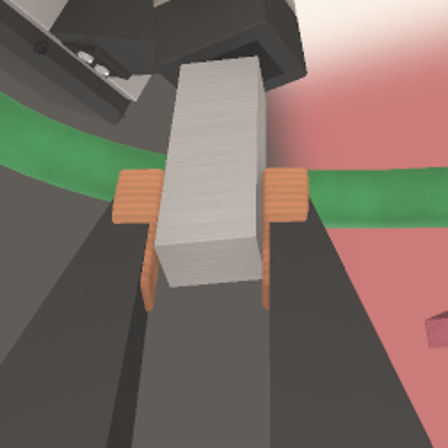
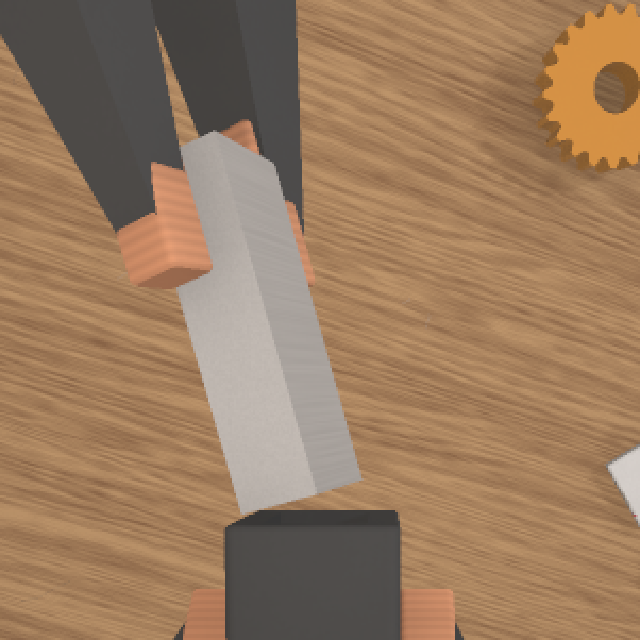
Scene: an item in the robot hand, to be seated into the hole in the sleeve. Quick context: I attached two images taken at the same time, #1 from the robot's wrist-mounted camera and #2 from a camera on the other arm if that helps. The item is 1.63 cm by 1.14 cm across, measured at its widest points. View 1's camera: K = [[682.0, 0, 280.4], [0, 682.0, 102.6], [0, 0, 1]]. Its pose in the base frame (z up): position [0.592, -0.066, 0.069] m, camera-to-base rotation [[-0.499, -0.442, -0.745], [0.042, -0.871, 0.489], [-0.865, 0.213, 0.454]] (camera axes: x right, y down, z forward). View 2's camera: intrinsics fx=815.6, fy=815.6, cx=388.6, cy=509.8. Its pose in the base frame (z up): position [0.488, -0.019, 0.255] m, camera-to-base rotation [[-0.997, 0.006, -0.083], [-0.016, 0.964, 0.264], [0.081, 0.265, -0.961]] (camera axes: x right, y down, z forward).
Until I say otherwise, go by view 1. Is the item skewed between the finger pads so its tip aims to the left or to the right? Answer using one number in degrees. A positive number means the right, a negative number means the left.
0

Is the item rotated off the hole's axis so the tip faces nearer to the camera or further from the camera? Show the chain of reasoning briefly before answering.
If it were straight, the item would be seen about 53° from end-on
It's seen about 39° from end-on
Its tail end leans 53 - 39 = 14° nearer to the camera, so its tip points further from the camera
So: Further

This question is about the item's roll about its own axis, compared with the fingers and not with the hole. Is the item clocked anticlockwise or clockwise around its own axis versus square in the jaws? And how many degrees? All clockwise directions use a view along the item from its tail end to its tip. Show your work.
Across its tip, its midline runs from (186, 85) to (261, 77)
Square in the fingers, that would run from (186, 81) to (262, 81)
So it's rolled about 7° anticlockwise
So: Anticlockwise, 7°

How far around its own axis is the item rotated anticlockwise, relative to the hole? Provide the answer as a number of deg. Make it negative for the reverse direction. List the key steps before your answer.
Across its tip, its midline runs from (186, 85) to (261, 77)
Matched to the hole, that would run from (191, 94) to (257, 67)
So it's rolled about 19° clockwise
So: -19

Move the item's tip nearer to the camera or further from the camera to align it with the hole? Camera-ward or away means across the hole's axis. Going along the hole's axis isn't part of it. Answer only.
Further
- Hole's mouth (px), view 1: (233, 72)
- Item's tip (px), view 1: (224, 81)
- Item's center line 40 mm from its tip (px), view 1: (213, 229)
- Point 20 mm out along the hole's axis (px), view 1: (241, 150)
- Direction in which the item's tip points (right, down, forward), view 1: [-0.02, -0.65, 0.76]
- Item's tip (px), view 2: (304, 496)
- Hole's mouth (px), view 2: (320, 517)
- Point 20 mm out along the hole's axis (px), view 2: (319, 374)
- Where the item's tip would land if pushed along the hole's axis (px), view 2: (305, 518)
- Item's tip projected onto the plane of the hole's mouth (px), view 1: (223, 69)

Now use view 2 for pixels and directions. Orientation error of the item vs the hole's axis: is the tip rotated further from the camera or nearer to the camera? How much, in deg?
Nearer, 2°

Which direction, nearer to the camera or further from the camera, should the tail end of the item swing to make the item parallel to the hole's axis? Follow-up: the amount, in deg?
Nearer, 2°

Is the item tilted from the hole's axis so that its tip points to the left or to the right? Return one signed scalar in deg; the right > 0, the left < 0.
15

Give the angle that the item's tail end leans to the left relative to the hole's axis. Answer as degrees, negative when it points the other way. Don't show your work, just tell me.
15
